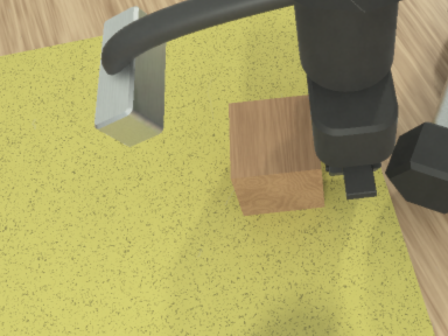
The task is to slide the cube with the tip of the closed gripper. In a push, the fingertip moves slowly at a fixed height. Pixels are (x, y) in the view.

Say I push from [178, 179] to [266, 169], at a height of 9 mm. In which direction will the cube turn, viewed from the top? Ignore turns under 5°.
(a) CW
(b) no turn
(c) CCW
b
